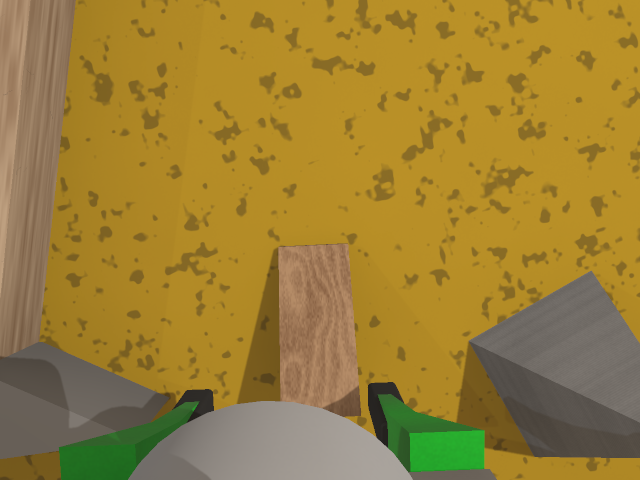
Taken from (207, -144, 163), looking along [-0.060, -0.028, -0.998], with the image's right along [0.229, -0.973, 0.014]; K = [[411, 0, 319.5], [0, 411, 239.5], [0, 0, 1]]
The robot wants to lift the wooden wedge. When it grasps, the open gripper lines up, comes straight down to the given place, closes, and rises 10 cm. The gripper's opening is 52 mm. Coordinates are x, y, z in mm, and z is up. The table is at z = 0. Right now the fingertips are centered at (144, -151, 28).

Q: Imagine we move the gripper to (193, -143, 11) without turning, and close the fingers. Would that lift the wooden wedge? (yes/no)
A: no

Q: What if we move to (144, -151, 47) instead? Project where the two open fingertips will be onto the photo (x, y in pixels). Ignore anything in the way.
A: (197, 433) and (376, 426)

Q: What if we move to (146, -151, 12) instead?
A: (225, 375) and (364, 370)

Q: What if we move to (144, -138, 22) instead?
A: (181, 386) and (329, 381)
